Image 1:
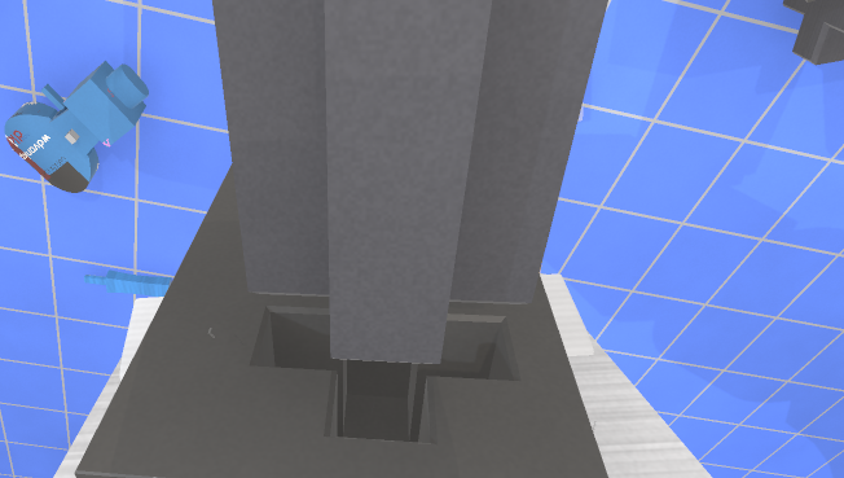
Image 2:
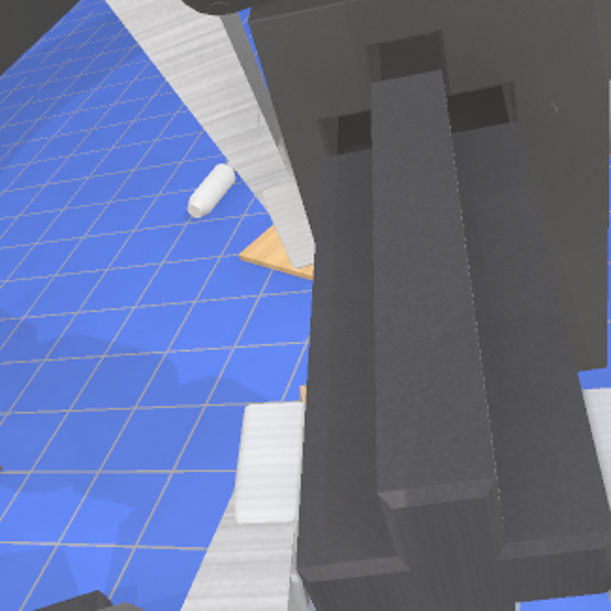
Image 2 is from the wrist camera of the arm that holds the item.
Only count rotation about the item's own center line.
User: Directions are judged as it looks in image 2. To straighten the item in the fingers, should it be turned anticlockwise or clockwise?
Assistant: clockwise

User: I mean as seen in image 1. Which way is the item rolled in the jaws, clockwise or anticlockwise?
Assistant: anticlockwise
